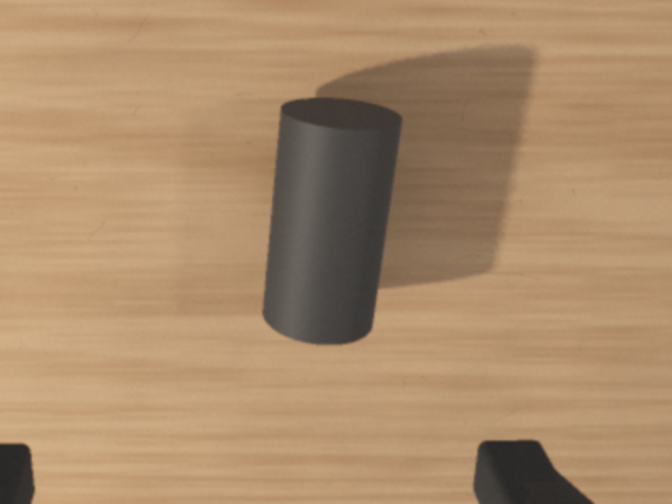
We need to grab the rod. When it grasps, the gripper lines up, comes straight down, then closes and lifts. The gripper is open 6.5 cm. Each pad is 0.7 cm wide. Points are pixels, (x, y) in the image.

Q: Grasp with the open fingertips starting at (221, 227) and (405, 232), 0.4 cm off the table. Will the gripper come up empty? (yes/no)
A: no
